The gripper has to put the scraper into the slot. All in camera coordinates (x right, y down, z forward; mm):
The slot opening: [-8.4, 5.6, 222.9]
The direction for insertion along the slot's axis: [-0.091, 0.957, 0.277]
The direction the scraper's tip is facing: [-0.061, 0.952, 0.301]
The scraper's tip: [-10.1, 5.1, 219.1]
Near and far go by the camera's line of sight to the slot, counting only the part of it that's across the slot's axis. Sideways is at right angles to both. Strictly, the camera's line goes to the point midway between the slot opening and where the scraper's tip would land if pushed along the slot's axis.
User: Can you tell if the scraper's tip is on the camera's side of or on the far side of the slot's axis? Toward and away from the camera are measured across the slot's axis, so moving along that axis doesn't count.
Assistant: camera's side
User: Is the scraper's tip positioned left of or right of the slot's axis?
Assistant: left
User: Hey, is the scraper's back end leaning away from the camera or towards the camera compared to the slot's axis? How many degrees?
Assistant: towards, 1 deg
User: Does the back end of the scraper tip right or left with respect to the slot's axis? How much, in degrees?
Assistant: left, 2 deg
